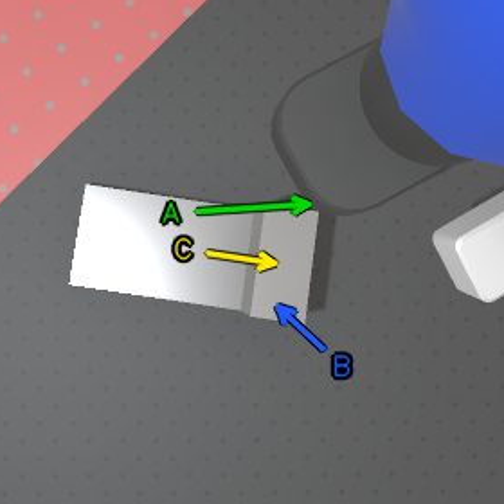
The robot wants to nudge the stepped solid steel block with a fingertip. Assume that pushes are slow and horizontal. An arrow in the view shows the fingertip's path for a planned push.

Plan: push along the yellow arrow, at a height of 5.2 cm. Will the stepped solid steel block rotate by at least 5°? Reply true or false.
false

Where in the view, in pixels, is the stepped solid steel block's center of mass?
[223, 255]
